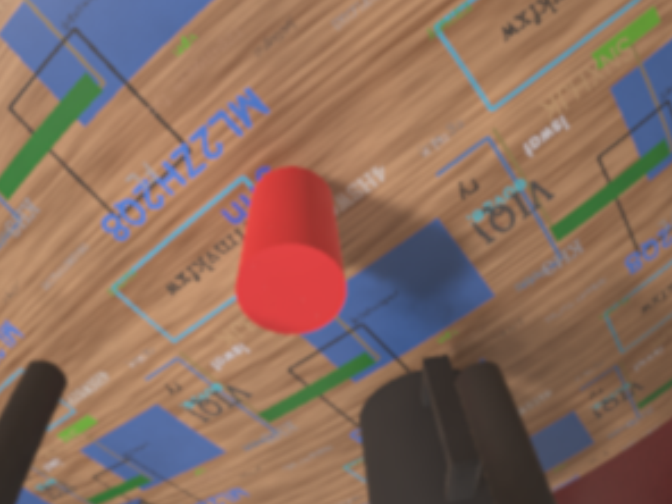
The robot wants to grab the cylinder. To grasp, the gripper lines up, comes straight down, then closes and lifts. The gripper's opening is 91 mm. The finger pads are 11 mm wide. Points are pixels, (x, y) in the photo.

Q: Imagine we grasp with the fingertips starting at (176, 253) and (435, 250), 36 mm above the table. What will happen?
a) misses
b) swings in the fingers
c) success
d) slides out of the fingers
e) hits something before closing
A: c
